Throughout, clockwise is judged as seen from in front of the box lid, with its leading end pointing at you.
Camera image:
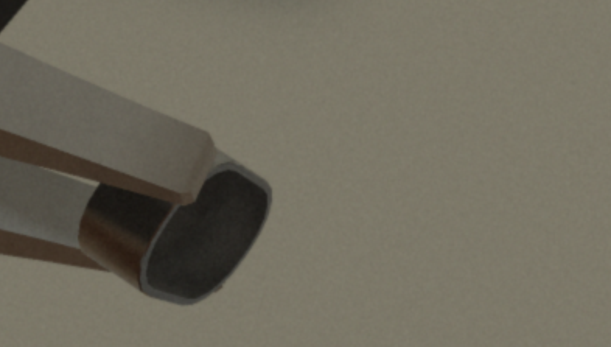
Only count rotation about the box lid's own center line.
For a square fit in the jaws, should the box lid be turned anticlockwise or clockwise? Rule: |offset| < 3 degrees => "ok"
Clockwise
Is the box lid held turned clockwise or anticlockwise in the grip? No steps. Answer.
Anticlockwise
